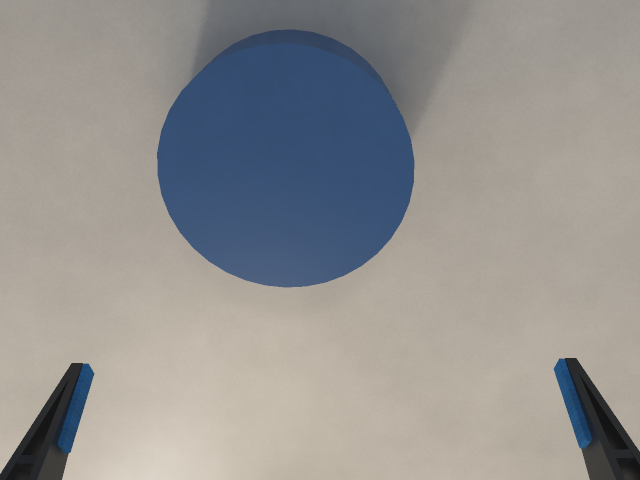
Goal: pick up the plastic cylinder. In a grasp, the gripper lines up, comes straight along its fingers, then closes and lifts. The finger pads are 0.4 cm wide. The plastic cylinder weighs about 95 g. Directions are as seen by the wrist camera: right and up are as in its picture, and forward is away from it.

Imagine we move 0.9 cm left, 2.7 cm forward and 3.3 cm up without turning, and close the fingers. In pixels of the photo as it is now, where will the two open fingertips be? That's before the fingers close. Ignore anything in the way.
(100, 219) and (479, 215)

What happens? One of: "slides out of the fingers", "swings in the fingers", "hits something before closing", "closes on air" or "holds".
closes on air
